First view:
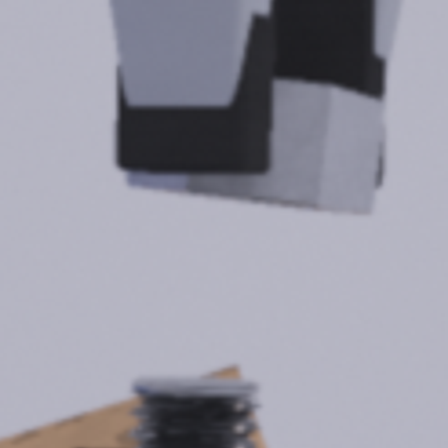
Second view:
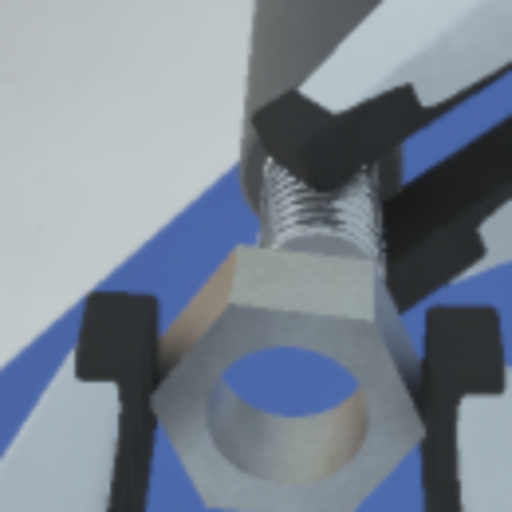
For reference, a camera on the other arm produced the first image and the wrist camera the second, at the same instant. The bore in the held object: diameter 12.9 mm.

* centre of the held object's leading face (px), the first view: (248, 201)
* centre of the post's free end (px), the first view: (195, 381)
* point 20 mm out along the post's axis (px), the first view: (202, 155)
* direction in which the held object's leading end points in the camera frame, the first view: [-0.12, 0.99, -0.03]
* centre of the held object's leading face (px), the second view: (292, 352)
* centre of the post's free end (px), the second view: (319, 283)
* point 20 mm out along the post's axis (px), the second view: (318, 415)
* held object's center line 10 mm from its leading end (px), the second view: (287, 415)
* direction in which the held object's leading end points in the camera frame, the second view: [0.01, -0.36, 0.93]
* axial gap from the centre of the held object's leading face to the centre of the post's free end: 16.1 mm
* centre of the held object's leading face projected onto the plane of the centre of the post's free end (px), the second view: (296, 249)
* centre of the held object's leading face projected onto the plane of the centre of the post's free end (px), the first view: (243, 382)
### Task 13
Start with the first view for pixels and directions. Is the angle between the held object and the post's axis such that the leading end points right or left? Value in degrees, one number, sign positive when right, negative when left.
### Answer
-5
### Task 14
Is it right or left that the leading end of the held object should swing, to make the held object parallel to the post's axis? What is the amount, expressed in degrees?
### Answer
5° right
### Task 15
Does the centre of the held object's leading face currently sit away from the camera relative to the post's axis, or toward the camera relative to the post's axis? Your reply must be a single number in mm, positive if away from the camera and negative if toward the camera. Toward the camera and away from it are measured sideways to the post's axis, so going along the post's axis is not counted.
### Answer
0.6
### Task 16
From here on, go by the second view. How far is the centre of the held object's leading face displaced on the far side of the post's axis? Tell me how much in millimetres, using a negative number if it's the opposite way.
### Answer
-3.6
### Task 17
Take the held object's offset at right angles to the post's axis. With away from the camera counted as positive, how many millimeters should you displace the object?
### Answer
3.6 mm
